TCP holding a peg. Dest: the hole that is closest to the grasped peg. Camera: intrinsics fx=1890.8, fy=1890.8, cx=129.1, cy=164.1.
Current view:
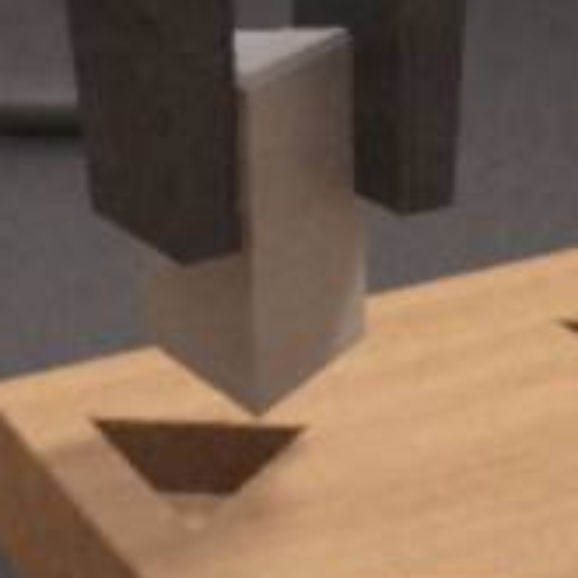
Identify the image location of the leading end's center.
[256, 373]

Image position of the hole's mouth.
[196, 455]

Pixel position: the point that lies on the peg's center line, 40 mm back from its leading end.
[247, 48]

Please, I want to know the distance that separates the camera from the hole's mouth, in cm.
23.2 cm

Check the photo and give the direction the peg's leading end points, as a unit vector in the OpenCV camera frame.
[0.05, 0.95, 0.30]

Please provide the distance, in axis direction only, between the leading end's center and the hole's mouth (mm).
10.6 mm

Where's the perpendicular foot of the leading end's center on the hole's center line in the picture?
[198, 378]

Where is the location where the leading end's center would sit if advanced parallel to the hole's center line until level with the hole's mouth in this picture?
[253, 449]

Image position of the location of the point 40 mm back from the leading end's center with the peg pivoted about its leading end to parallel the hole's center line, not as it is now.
[271, 58]

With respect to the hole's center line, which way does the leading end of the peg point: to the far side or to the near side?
Near side

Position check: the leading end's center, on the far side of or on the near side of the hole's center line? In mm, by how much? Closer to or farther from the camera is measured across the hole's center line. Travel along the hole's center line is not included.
Far side, 1.9 mm

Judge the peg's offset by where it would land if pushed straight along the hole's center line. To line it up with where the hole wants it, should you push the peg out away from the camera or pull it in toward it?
Pull in

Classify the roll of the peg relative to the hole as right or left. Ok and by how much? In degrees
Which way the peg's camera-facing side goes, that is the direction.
0°

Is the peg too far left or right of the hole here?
right

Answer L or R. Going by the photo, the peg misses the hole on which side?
R

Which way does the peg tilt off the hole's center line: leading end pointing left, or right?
Right
